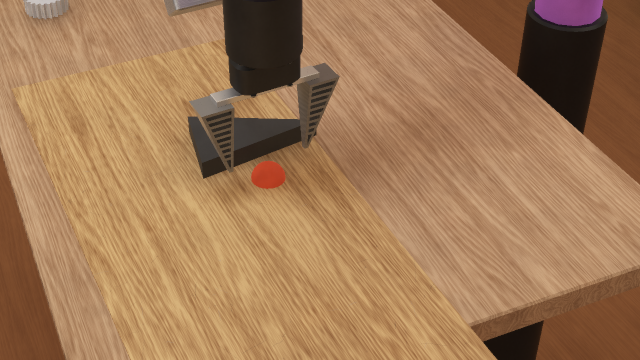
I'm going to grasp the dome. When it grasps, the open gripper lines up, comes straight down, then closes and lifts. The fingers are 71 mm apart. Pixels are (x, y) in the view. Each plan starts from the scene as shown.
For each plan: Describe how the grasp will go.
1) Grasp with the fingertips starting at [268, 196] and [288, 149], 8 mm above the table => It slips out of the fingers as they lift.
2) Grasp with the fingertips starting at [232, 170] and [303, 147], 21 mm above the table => The fingers miss it, and close on air.
